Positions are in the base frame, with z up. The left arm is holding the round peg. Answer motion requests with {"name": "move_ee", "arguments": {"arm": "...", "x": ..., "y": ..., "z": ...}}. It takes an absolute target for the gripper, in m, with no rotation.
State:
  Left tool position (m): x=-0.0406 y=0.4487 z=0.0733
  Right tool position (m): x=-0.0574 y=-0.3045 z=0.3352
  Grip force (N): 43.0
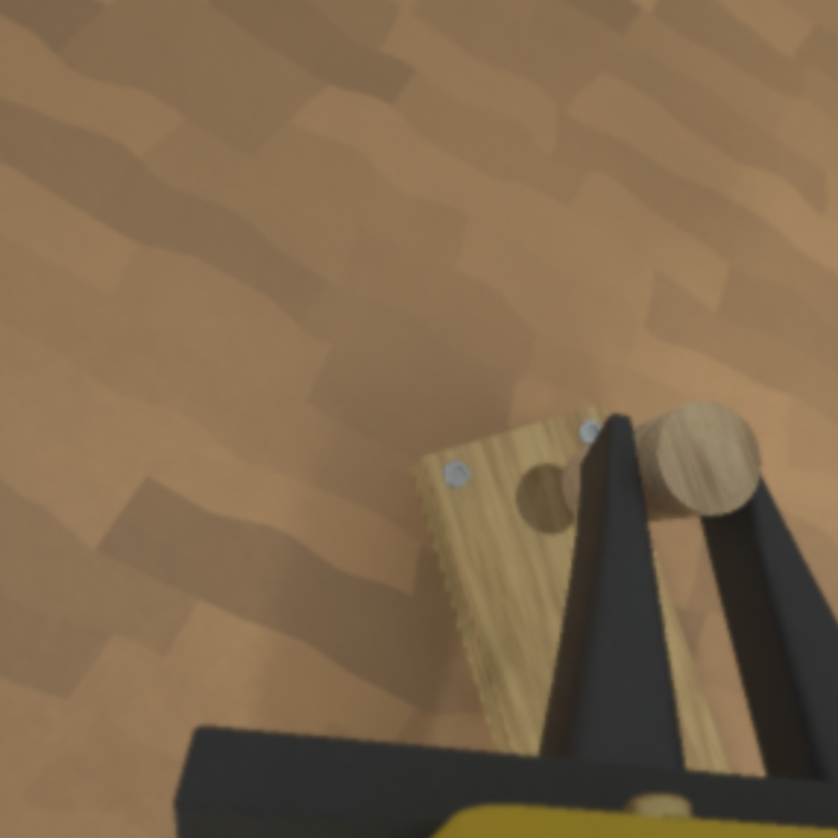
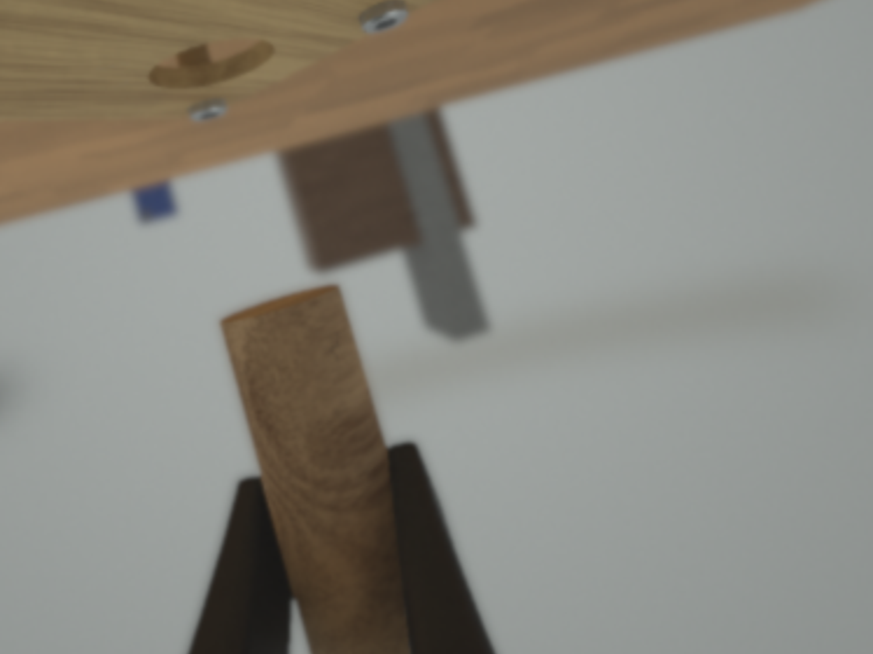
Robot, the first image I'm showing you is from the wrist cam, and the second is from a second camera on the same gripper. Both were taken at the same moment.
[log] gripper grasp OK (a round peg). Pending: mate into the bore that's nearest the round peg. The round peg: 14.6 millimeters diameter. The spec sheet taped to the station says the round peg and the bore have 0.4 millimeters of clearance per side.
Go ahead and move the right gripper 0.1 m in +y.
{"name": "move_ee", "arguments": {"arm": "right", "x": -0.0574, "y": -0.2045, "z": 0.3352}}

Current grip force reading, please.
43.0 N
